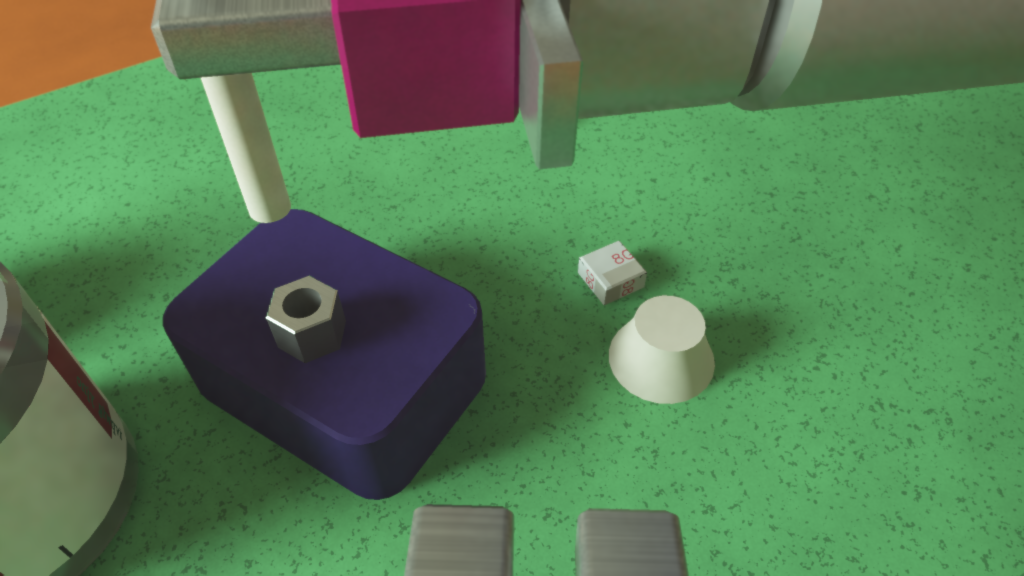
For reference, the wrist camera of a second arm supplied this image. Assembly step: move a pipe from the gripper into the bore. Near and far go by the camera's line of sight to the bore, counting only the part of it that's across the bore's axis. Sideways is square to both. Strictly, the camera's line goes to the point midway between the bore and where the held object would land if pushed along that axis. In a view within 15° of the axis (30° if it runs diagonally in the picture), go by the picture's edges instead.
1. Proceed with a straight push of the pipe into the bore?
Yes. It's lined up and straight, so push it straight in.

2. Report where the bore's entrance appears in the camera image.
[301, 302]

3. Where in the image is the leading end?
[270, 208]

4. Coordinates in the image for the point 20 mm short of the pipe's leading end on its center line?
[245, 134]

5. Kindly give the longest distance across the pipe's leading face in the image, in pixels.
43

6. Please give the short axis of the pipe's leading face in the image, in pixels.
27

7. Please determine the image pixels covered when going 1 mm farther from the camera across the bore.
3.1

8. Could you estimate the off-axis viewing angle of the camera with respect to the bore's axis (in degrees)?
41

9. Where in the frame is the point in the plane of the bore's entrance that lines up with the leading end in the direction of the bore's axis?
[302, 302]

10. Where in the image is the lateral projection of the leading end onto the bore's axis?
[269, 209]

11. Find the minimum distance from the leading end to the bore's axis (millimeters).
0.3
